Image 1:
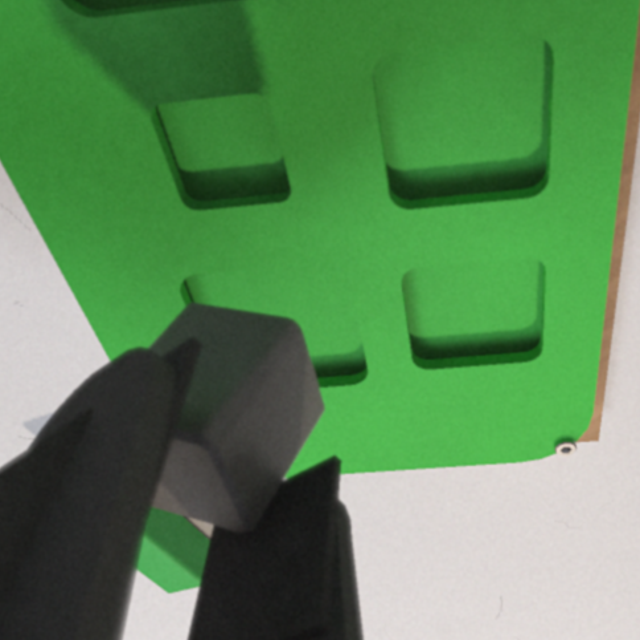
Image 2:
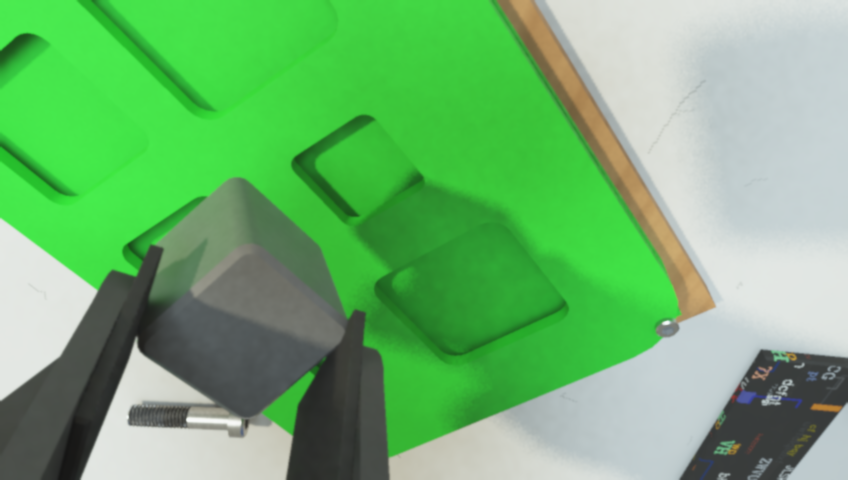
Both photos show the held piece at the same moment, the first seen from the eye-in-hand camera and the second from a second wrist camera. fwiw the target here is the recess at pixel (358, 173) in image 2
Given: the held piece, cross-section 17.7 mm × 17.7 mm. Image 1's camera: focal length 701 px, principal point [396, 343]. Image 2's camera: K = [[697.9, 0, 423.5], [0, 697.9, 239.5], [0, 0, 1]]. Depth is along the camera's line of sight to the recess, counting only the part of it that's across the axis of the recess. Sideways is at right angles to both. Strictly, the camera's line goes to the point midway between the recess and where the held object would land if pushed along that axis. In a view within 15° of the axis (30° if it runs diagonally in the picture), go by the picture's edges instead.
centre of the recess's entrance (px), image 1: [223, 155]
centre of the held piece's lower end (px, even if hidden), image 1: [259, 356]
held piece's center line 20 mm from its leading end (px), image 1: [175, 470]
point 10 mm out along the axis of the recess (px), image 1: [211, 189]
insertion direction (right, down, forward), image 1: [0.01, -0.68, 0.73]
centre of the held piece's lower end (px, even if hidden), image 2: [236, 254]
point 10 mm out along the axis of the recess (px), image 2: [353, 206]
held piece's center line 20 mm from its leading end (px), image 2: [248, 335]
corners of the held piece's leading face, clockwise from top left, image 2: [146, 257], [236, 176], [319, 251], [236, 325]
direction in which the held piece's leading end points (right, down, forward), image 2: [-0.29, -0.44, 0.85]
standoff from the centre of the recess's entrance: 0.031 m
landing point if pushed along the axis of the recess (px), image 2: [276, 137]
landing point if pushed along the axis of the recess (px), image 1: [287, 226]
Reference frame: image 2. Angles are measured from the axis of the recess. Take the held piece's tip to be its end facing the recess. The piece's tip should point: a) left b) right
b
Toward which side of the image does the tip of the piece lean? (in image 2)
Left
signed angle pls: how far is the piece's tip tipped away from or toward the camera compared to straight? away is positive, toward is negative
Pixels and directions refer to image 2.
+16°
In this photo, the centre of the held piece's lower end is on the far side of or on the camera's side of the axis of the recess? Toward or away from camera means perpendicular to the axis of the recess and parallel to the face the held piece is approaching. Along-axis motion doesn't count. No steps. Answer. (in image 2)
camera's side
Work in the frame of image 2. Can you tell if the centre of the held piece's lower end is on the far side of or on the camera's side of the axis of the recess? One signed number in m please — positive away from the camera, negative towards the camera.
-0.003
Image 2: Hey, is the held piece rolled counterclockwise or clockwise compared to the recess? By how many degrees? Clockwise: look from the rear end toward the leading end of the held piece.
counterclockwise, 1°
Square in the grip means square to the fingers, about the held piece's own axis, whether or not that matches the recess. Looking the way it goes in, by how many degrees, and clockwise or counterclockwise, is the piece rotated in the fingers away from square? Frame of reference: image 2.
It's rotated 27° clockwise away from square.
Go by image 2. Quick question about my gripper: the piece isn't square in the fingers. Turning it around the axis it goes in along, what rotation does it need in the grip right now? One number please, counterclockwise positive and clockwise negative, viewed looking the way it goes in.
27°
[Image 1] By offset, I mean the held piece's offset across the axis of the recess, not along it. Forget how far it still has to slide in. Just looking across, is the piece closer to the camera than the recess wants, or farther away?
farther away
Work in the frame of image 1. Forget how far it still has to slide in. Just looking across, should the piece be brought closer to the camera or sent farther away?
closer
